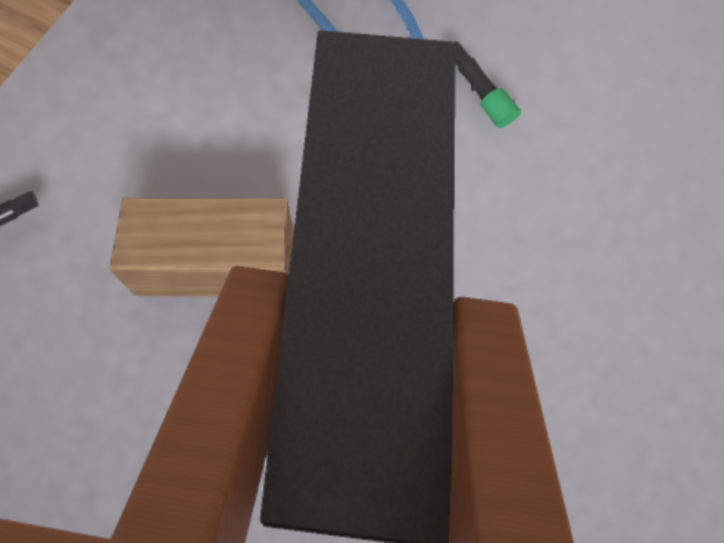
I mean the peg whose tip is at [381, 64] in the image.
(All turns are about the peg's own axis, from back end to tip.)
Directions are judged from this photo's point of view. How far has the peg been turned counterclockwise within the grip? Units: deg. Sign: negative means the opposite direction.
-2
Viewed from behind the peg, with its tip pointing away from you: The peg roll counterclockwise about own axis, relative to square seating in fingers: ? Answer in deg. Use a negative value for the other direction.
-2
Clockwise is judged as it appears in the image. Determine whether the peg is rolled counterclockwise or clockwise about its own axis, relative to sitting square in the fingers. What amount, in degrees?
Clockwise, 2 degrees
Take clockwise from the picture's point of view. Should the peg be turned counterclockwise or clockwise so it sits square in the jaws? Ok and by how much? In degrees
Counterclockwise, 2 degrees
